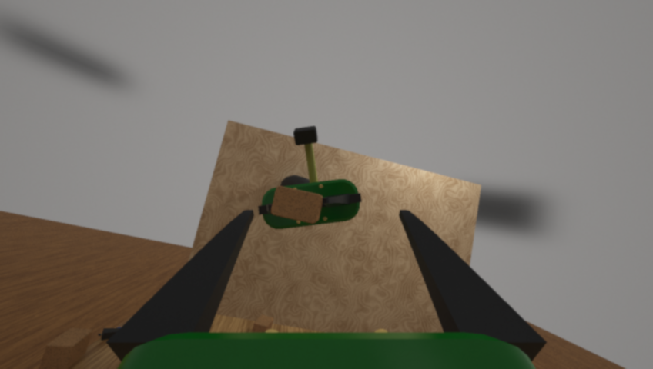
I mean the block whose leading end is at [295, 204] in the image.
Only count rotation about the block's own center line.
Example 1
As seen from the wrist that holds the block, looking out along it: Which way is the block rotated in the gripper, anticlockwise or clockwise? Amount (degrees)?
19 degrees anticlockwise
